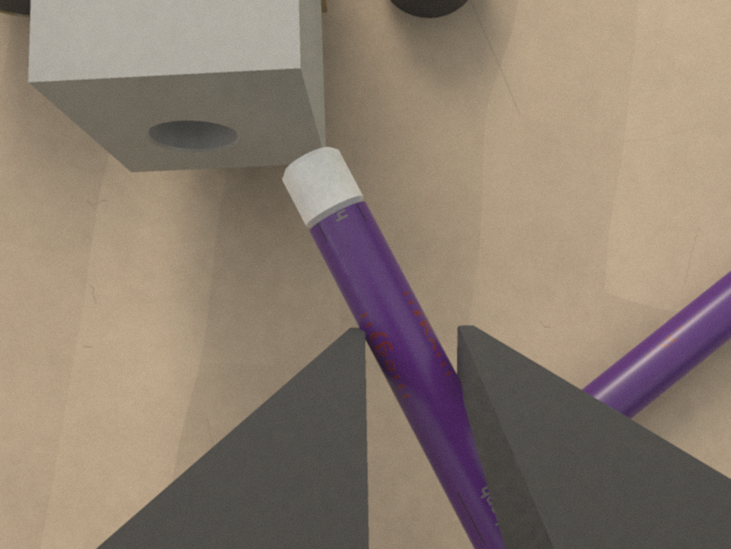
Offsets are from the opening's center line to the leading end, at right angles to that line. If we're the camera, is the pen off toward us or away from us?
toward us

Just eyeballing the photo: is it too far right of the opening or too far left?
It's too far right.

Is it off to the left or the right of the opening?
right

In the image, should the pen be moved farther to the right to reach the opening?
No

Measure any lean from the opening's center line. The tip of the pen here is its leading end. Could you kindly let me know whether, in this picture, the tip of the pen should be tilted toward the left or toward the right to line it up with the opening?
The tip should be tilted toward the right.

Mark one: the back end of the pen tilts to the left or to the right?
right

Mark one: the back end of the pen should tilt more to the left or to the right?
left
